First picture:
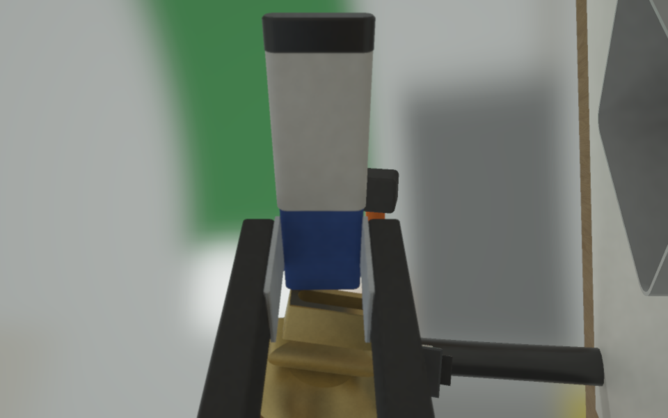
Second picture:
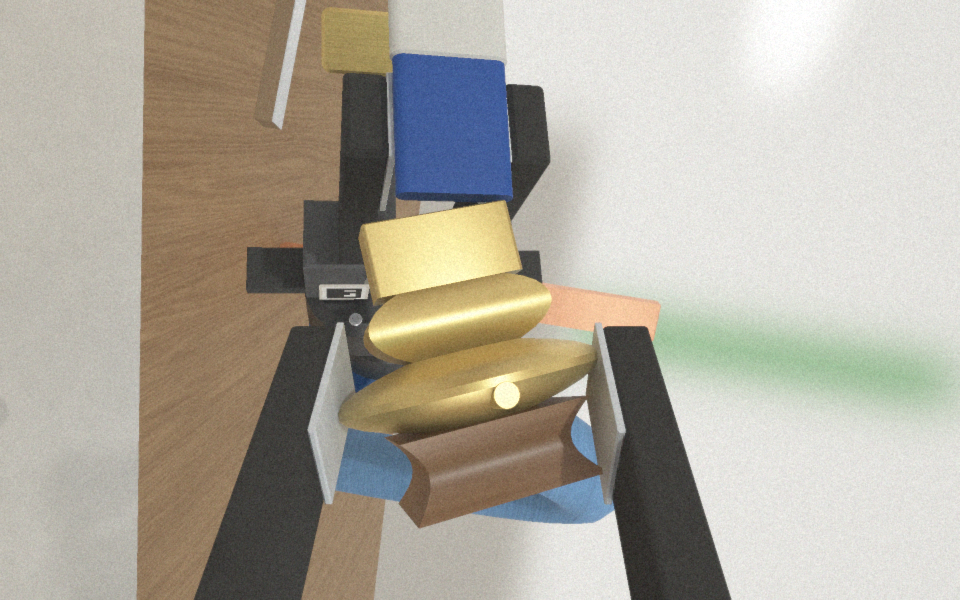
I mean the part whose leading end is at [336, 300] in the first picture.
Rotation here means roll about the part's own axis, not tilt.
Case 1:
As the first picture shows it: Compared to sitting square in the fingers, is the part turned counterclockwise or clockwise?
Counterclockwise
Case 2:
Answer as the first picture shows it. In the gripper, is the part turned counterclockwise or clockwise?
Counterclockwise
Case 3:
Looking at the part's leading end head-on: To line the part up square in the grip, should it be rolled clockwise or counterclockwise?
Clockwise
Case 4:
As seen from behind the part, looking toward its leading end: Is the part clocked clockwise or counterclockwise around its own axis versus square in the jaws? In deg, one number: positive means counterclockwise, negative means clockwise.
-14.0
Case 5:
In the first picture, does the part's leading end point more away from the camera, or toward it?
Toward
